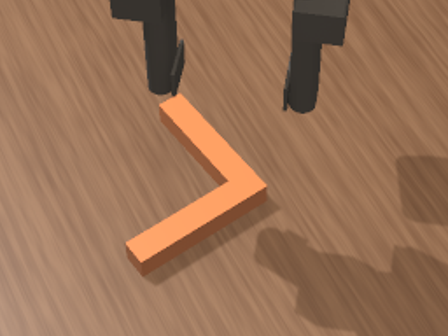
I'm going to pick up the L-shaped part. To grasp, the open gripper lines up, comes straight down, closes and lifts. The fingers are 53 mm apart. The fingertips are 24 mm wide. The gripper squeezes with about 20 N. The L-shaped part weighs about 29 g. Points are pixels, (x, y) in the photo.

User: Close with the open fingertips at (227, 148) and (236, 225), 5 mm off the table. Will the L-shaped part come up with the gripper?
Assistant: No.
